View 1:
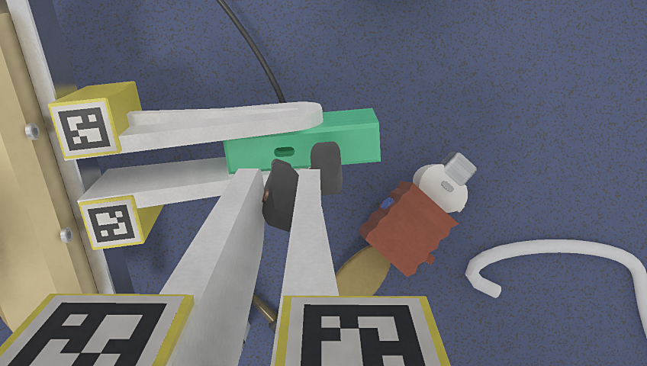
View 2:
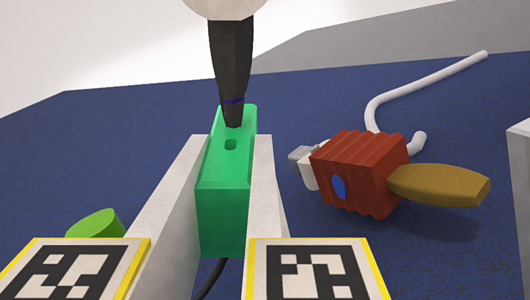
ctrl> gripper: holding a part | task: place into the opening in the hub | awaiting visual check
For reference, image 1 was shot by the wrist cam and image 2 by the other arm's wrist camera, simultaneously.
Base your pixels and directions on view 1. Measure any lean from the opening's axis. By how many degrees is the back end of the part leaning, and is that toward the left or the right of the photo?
5°, toward the right.
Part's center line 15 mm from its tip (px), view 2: [232, 57]

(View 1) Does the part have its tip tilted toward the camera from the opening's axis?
No
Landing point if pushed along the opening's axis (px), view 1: [283, 155]
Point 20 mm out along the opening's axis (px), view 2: [227, 72]
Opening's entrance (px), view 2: [230, 144]
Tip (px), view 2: [234, 115]

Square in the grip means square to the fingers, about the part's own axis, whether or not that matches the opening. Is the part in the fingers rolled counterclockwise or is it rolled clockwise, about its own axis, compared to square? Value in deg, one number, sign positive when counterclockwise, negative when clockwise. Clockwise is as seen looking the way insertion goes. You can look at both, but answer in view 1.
-23
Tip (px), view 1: [281, 164]
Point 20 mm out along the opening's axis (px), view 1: [279, 173]
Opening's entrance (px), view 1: [284, 151]
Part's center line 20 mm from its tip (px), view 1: [281, 189]

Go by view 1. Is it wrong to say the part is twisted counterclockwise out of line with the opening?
Yes

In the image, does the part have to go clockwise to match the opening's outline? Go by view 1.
No.
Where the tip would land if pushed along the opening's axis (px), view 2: [235, 144]

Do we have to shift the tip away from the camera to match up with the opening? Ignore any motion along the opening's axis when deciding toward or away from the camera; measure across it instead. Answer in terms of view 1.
No

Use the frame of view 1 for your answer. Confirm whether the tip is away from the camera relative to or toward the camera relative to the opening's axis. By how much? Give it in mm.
Away, 1.4 mm

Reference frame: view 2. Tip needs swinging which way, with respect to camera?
Away from the camera.
